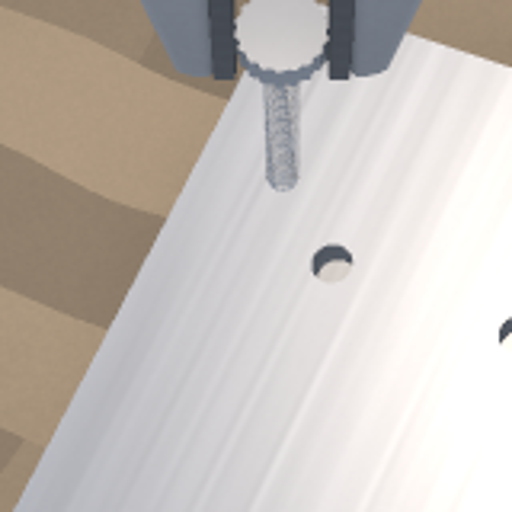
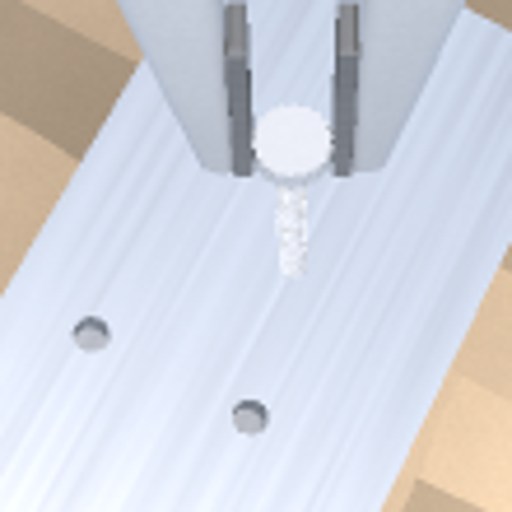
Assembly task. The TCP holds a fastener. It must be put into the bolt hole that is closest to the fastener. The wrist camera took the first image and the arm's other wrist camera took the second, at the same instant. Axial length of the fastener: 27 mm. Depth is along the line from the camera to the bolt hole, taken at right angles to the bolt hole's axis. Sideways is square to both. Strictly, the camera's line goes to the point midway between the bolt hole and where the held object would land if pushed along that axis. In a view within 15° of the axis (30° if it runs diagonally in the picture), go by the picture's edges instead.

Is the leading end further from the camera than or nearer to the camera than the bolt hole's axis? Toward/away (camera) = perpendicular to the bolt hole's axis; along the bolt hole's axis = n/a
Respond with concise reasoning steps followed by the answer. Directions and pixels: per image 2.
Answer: Image 2: leading end at (293, 265), bolt hole at (250, 417)
Image 1: leading end at (282, 177), bolt hole at (332, 263)
Let g be the gap along the axis, d the offset away from image 2's camera, and s the offset to the right in image 2
s ≈ -2.8 mm
In image 2 it looks 16.0 mm out along the axis: 0.32 g + 0.95 d + 0.02 s = 16.0
In image 1 it looks 8.8 mm out along the axis: 0.43 g - 0.69 d + 0.59 s = 8.8
Solving: g = 33.4 mm, d = 5.7 mm
Answer: further
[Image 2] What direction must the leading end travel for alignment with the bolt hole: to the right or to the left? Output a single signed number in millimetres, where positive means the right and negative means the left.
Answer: 2.8
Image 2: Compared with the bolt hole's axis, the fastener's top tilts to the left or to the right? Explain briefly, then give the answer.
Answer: Leading end at (293, 265)
20 mm back along its center line: (292, 175)
If it were straight, that would be at (328, 184)
The difference has a component of 36.6 px to the left
At about 10.89 px/mm, that's 36.6 / 10.89 = 3.4 mm
Its top leans asin(3.4 / 20) = 10° that way, so its leading end points to the right
Answer: left
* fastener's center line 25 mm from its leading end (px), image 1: (281, 40)
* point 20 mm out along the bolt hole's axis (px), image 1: (302, 180)
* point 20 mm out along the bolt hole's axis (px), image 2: (275, 365)
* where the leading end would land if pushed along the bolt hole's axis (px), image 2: (248, 367)
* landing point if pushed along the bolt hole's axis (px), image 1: (335, 318)
